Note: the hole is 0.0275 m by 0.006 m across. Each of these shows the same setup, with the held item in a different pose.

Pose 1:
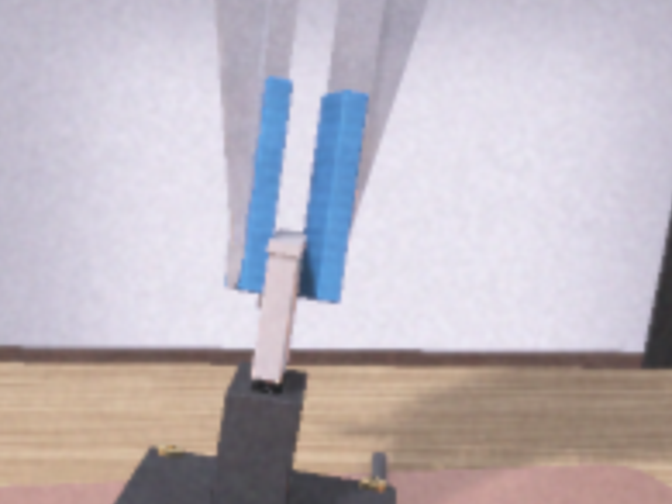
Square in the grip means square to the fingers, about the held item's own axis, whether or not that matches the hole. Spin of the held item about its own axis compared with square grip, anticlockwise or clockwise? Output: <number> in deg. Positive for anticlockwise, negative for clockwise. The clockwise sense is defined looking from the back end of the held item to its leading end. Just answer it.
-21
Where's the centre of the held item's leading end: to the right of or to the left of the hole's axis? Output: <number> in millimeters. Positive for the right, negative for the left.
-0.2
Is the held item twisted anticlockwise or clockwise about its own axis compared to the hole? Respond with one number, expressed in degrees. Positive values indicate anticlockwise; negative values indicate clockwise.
-1
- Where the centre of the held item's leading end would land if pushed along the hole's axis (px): (268, 380)
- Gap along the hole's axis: 2.4 mm

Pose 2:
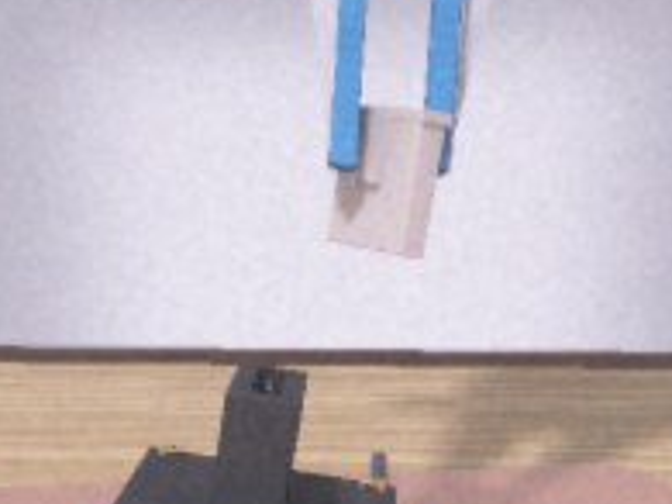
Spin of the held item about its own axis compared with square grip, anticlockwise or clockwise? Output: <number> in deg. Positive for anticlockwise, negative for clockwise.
31
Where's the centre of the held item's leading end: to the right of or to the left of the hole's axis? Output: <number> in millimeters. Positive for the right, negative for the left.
15.6
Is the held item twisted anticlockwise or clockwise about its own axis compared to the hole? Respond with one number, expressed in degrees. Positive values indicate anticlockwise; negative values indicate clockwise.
31
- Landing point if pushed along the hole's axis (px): (347, 395)
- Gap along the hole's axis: 28.3 mm

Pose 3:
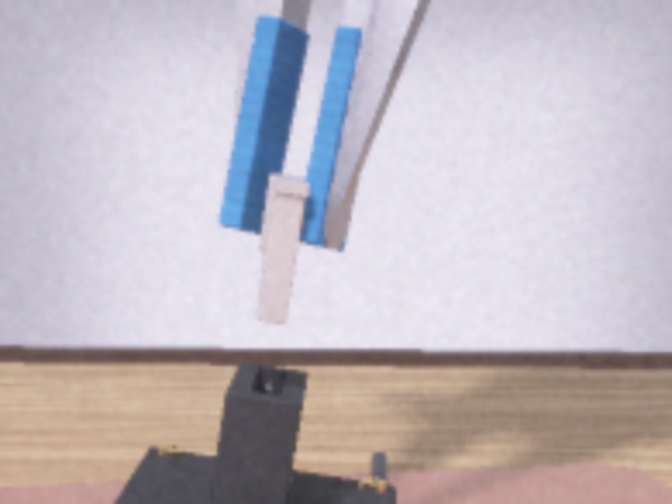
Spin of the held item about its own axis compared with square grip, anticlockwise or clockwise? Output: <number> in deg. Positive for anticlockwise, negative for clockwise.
29
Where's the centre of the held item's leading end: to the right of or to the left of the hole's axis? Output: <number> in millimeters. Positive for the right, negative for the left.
-1.7
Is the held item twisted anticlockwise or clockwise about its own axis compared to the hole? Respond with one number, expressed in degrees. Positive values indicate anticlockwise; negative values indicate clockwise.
3
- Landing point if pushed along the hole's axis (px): (261, 378)
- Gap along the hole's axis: 12.9 mm

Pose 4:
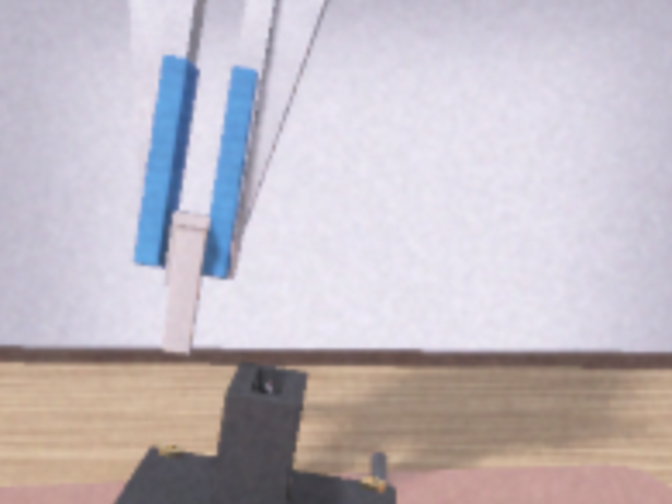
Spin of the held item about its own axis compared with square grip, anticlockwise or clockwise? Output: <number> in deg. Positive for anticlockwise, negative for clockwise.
9
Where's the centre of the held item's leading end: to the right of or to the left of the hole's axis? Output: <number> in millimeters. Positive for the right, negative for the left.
-18.9
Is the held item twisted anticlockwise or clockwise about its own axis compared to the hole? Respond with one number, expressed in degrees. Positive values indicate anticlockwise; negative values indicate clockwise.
4
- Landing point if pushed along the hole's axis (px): (175, 362)
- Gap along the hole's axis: 3.3 mm

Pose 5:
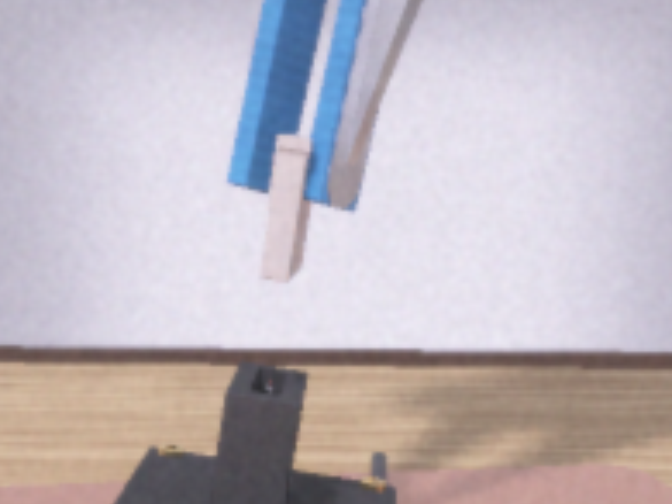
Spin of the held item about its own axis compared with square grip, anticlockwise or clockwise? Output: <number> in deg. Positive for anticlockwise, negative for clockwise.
32
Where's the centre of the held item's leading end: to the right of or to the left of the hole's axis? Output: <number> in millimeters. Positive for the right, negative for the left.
-0.9
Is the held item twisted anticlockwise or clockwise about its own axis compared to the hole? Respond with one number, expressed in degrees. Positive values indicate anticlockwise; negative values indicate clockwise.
-3
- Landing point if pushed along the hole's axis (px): (265, 378)
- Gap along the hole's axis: 20.6 mm

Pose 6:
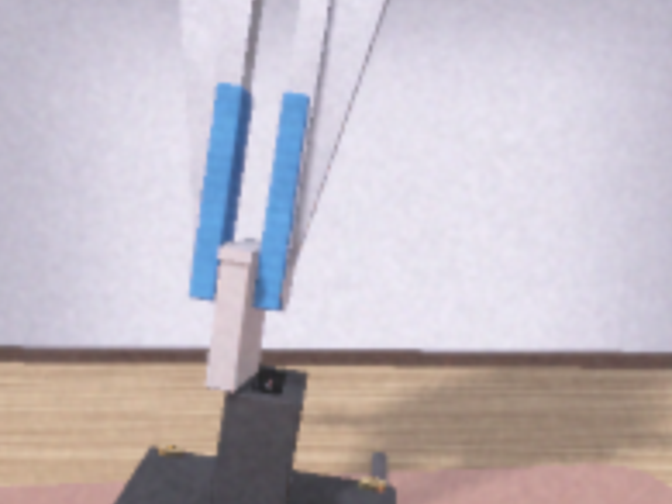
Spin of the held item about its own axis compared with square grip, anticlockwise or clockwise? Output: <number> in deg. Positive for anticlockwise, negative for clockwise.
0
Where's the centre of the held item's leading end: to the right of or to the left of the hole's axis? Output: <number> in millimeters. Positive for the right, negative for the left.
-7.1
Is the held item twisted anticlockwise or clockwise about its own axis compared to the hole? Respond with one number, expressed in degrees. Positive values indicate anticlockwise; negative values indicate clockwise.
-6
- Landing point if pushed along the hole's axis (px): (232, 380)
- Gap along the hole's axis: 0.2 mm
